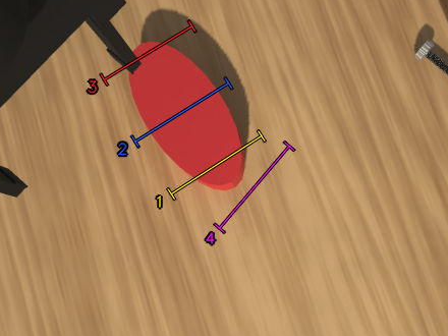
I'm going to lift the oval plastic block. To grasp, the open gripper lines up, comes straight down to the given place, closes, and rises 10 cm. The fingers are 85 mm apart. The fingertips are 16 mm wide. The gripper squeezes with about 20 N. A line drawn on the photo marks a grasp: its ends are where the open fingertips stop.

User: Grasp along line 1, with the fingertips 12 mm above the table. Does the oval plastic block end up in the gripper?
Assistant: Yes.
